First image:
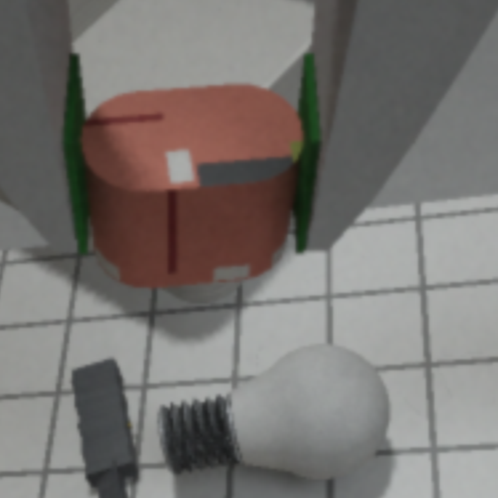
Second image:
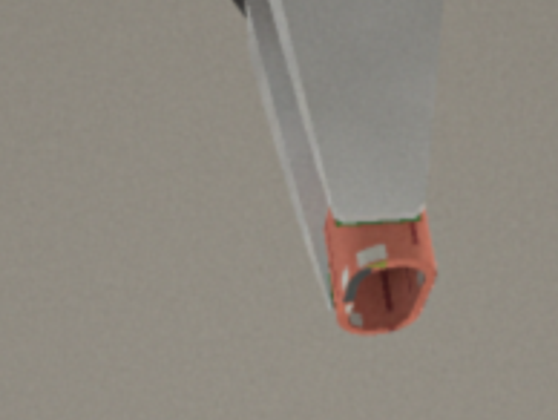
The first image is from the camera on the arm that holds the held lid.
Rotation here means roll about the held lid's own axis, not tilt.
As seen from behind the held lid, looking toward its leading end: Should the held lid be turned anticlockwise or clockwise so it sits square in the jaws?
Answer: Clockwise
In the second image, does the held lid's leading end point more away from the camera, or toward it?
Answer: Toward
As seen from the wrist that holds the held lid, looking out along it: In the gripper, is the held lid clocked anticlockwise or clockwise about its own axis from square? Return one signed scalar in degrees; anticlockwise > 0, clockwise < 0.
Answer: +7
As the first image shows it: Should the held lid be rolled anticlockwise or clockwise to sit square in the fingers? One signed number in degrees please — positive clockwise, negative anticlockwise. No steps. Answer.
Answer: +7
